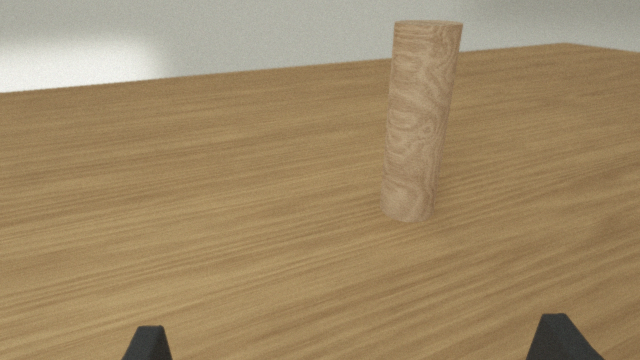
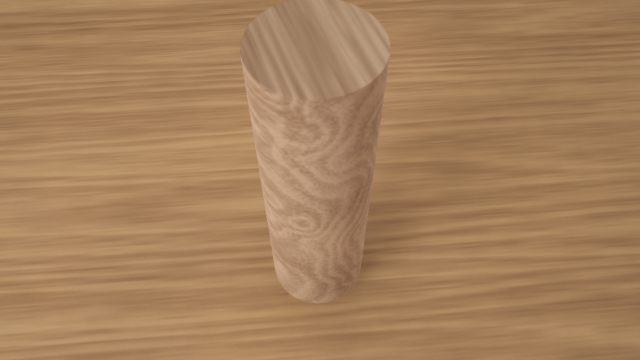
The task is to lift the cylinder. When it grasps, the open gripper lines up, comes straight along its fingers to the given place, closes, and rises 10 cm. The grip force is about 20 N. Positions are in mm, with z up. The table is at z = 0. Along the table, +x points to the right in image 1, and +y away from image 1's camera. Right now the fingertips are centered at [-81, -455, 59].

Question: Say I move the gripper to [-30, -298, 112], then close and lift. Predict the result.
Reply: It's held firmly, and lifts cleanly.

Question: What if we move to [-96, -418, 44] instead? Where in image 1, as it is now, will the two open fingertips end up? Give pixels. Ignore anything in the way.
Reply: [174, 289] and [425, 282]

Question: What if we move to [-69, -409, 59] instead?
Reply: [251, 237] and [499, 231]

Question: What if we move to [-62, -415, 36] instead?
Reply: [276, 300] and [514, 293]
